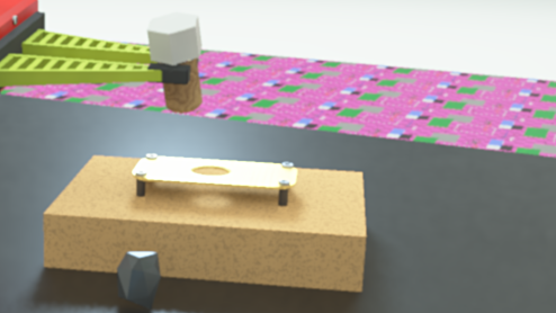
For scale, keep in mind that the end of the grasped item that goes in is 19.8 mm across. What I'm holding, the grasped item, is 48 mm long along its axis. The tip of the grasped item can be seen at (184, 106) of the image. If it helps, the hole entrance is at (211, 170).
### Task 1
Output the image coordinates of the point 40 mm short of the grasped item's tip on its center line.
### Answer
(174, 36)
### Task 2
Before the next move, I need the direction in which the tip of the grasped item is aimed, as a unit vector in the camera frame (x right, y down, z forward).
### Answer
[0.14, 0.85, 0.51]
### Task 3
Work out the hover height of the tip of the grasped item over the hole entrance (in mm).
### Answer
34.0 mm
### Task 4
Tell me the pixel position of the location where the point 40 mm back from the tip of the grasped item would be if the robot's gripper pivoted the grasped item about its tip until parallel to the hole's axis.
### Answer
(186, 31)
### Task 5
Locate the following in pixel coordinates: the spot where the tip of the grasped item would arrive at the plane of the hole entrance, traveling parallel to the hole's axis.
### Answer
(182, 168)
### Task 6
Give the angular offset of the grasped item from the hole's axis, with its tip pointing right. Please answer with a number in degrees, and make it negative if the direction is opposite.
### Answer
8.6
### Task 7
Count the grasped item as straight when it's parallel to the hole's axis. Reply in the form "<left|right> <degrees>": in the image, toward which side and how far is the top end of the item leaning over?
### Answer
left 8.6
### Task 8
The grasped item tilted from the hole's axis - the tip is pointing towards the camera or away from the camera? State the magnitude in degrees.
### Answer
away, 14.5 degrees
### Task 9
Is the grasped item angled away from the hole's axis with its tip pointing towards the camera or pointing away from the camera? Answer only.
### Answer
away
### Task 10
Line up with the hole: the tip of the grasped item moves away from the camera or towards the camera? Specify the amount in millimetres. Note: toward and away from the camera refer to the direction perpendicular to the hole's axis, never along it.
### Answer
Unclear from this view: probably between 10.0 mm towards and 0.0 mm. A closer look or another angle would help.
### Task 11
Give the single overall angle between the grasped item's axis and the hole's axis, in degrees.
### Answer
16.8 degrees
